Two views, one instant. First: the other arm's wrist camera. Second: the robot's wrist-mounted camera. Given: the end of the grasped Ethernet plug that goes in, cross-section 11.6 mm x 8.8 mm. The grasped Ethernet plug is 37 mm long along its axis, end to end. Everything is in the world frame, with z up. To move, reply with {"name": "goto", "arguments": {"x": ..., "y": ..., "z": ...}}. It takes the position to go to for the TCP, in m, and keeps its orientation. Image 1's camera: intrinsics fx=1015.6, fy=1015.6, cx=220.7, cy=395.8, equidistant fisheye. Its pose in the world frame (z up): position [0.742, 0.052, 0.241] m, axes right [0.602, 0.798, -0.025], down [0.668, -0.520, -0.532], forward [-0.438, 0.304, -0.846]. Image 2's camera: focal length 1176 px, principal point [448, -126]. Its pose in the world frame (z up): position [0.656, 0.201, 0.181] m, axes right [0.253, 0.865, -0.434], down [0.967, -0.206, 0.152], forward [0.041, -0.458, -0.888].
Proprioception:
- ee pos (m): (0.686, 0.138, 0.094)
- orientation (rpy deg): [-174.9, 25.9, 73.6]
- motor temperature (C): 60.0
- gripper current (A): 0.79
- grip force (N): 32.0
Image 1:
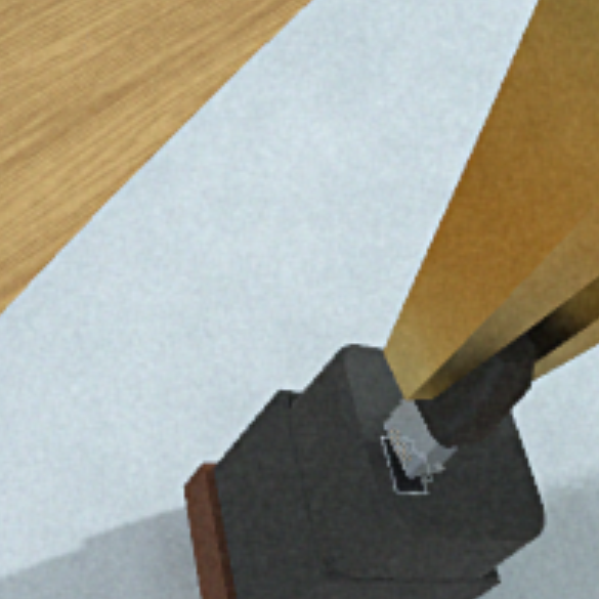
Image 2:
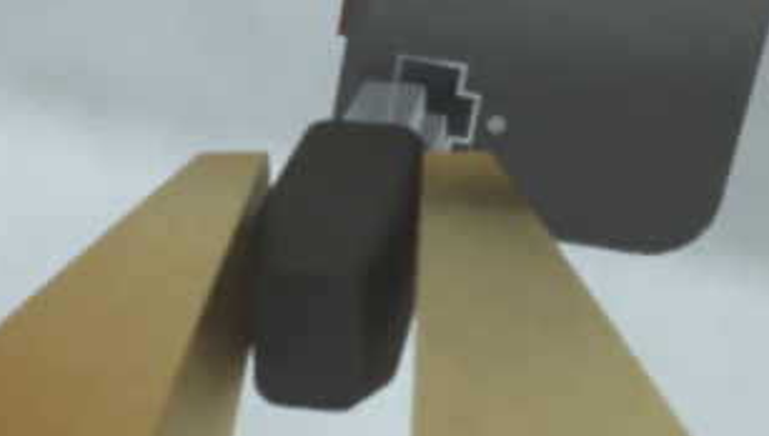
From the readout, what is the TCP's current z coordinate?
0.094 m

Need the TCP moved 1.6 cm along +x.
{"name": "goto", "arguments": {"x": 0.702, "y": 0.138, "z": 0.094}}

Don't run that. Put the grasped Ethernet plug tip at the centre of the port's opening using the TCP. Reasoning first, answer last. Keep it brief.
Now at (0.686, 0.138, 0.094)
Move by (0.000, 0.000, -0.007)
x: 0.686 + 0.000 = 0.686
y: 0.138 + 0.000 = 0.138
z: 0.094 - 0.007 = 0.087
Answer: {"name": "goto", "arguments": {"x": 0.686, "y": 0.138, "z": 0.087}}
